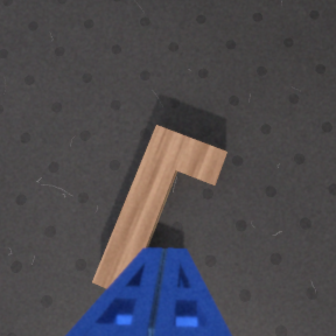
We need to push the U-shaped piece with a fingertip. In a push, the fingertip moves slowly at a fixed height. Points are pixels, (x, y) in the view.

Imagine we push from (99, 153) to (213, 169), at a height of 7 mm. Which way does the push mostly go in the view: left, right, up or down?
right

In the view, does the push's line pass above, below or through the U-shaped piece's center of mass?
Above it

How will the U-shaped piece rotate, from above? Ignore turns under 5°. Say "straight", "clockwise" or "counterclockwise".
clockwise
